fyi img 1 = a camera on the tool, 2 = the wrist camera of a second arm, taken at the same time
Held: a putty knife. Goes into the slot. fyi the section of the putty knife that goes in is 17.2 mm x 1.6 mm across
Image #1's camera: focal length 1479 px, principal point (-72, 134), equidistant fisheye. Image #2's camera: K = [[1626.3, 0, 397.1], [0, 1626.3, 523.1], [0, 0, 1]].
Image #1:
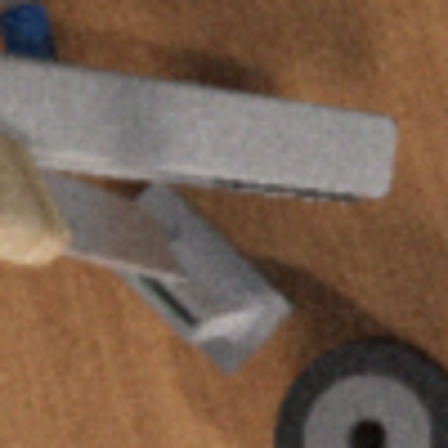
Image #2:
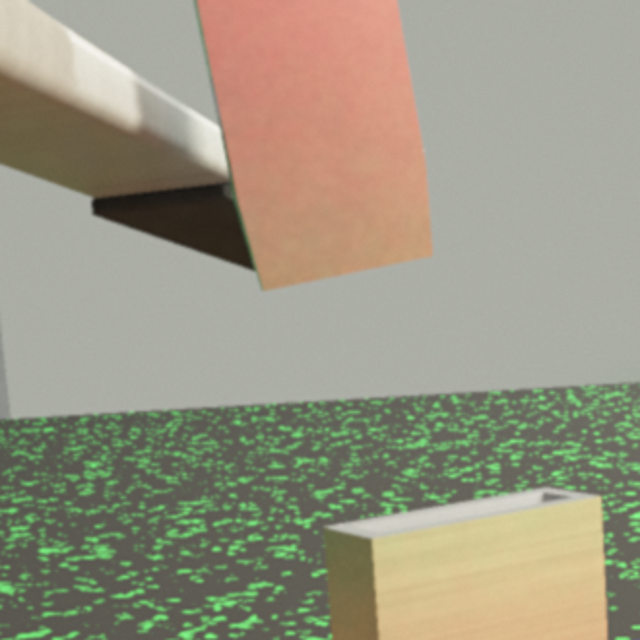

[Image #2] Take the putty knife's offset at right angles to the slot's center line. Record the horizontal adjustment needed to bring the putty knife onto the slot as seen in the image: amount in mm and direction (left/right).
8.7 mm right
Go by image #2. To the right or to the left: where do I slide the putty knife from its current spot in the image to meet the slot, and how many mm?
To the right, 8.7 mm
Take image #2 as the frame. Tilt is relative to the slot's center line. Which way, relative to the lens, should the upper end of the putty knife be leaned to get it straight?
Away from the lens
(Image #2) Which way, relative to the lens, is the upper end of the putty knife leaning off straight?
Toward the lens
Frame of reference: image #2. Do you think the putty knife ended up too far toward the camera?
No
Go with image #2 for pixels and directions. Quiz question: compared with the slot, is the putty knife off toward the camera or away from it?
Away from it
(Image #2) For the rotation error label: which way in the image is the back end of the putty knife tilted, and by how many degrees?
Left, 7°
